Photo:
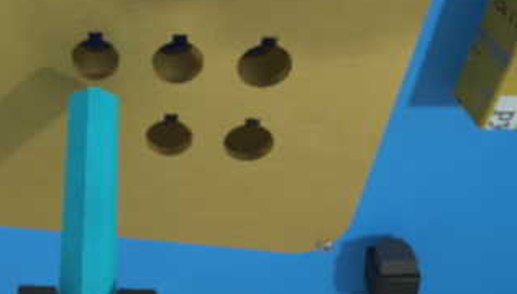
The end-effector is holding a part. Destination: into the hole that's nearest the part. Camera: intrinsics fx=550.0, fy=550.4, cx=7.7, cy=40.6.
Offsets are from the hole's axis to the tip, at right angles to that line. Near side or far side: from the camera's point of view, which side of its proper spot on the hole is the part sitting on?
Far side
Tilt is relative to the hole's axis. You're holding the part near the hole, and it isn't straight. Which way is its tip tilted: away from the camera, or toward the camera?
toward
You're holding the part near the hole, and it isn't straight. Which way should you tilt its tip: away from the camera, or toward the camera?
away
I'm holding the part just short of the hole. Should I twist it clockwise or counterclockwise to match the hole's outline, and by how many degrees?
Counterclockwise, 4 degrees.
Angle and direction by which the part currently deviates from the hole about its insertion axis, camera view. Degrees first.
4° clockwise
